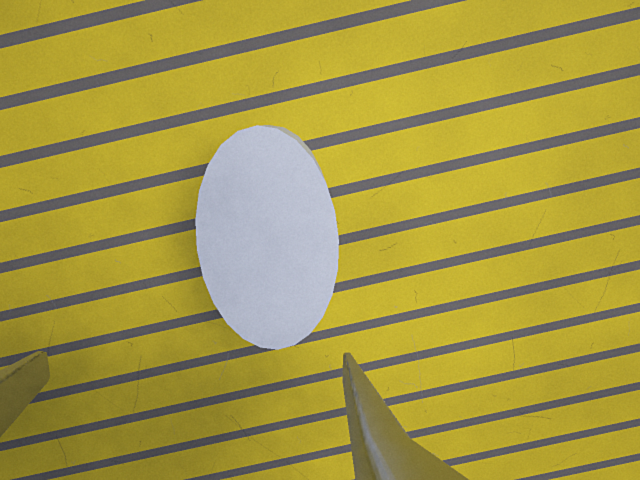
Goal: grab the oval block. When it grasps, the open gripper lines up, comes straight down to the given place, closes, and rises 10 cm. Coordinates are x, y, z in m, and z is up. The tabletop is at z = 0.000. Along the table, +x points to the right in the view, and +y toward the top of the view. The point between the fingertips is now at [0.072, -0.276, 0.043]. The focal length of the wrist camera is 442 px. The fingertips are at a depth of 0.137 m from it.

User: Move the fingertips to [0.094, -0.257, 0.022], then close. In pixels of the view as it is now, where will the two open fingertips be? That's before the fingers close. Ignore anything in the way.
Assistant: [140, 280] and [400, 283]

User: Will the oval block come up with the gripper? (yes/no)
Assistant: yes

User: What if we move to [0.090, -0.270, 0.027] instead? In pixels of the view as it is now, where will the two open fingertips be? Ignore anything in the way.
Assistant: [125, 322] and [389, 324]
